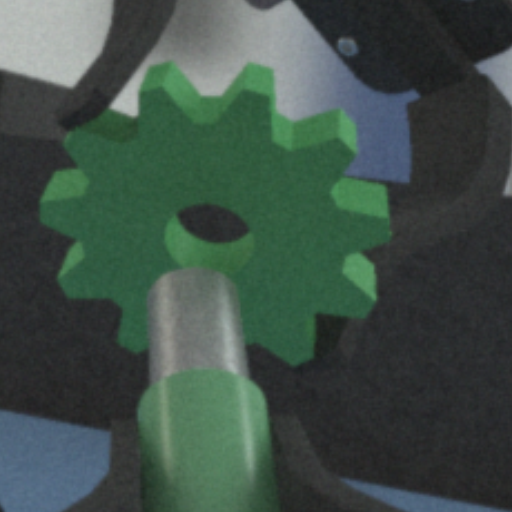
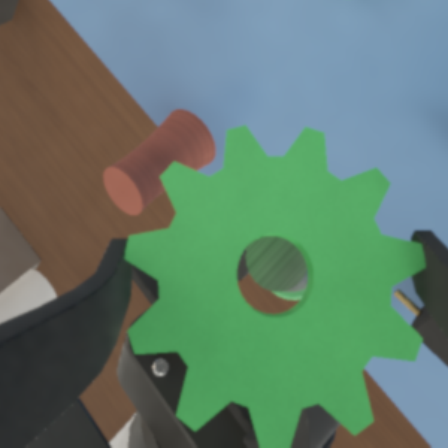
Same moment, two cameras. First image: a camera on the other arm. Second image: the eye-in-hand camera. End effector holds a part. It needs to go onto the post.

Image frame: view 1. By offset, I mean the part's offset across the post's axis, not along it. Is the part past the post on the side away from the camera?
No
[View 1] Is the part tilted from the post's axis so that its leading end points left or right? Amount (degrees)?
left, 11°
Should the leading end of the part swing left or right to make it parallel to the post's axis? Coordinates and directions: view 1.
right
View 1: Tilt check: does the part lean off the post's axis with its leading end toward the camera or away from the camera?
toward
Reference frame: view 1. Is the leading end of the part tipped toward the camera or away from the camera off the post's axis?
toward
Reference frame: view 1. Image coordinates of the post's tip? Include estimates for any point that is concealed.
[192, 298]
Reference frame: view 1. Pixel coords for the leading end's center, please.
[208, 241]
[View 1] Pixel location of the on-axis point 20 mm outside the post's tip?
[184, 205]
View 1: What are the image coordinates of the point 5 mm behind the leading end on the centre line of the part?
[212, 223]
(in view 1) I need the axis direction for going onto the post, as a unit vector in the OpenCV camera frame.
[0.02, 0.59, -0.80]
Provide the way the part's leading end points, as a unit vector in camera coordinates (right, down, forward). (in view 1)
[-0.19, 0.44, -0.88]
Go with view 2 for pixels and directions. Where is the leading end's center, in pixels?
[272, 273]
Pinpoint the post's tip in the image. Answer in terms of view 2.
[277, 256]
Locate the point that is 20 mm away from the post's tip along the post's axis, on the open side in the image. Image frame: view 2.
[256, 251]
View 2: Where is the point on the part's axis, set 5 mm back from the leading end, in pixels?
[273, 274]
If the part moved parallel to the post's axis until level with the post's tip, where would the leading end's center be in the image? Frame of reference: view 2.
[281, 275]
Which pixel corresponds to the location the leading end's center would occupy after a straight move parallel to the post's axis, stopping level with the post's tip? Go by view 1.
[214, 289]
